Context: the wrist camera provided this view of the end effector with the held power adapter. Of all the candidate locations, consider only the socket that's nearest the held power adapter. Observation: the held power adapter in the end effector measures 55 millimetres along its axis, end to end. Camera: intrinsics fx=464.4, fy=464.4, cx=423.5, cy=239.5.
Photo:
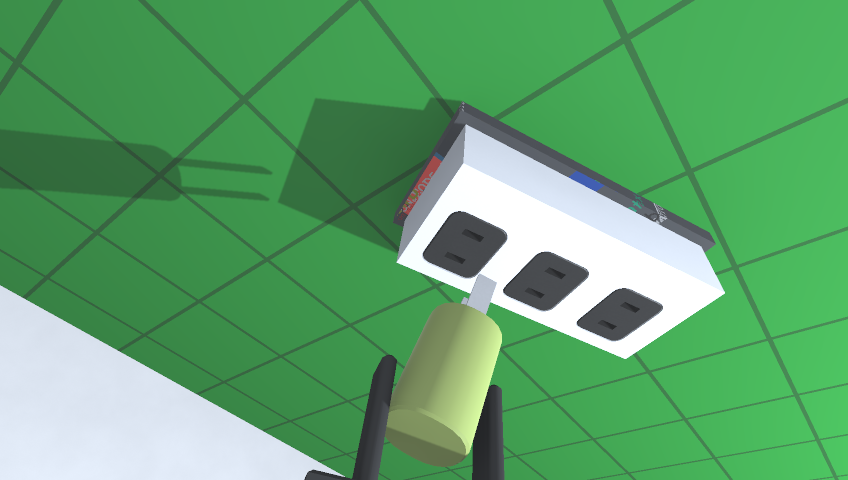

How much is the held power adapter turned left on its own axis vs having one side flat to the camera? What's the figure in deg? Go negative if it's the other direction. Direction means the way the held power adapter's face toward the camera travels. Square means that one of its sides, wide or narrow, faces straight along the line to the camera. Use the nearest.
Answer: -9

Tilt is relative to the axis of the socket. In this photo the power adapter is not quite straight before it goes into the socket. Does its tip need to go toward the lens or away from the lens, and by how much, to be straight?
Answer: Toward the lens, 5°

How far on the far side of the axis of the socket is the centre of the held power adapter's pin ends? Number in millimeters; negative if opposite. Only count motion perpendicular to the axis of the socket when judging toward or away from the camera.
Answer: 2.1

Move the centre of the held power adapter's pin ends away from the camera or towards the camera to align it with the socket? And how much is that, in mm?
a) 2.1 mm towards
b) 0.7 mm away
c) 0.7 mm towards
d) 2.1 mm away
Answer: a
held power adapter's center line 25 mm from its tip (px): (457, 347)

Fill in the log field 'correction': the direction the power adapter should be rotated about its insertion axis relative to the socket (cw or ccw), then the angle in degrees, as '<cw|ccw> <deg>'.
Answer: cw 7

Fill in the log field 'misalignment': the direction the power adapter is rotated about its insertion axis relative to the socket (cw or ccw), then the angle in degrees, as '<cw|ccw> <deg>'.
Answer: ccw 7
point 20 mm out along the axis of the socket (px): (461, 288)
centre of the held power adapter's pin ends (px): (479, 290)

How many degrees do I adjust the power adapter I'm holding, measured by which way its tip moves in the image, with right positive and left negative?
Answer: -14°
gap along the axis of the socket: 18.5 mm
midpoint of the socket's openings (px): (463, 247)
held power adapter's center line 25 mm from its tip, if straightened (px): (478, 354)
